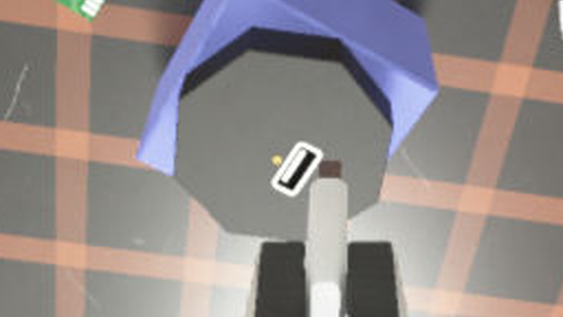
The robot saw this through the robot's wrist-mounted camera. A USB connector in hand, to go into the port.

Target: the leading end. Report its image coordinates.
(330,185)

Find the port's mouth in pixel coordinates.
(296,169)

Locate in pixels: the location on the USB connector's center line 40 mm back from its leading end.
(325,306)

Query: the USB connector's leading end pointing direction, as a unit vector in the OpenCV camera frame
[0.02, -0.56, 0.83]

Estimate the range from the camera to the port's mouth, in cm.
23.3 cm

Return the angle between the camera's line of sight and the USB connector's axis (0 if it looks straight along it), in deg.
31°

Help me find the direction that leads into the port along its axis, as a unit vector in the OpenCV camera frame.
[0.00, -0.57, 0.82]

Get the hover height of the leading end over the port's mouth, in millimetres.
28.9 mm

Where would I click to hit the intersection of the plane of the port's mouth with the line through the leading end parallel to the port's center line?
(329,119)

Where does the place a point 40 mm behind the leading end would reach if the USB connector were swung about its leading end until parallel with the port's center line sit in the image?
(331,309)

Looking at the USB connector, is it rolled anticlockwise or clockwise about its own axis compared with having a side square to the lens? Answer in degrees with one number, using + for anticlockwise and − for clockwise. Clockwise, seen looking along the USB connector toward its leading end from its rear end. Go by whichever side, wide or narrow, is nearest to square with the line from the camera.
+2

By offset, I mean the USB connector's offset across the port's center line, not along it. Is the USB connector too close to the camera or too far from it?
Too close

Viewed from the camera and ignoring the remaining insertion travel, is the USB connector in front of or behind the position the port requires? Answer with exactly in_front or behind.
in_front

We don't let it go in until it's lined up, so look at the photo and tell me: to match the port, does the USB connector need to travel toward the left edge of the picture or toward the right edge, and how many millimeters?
Toward the left edge, 7.5 mm

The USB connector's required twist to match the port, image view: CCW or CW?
CW

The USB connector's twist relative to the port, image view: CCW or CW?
CCW
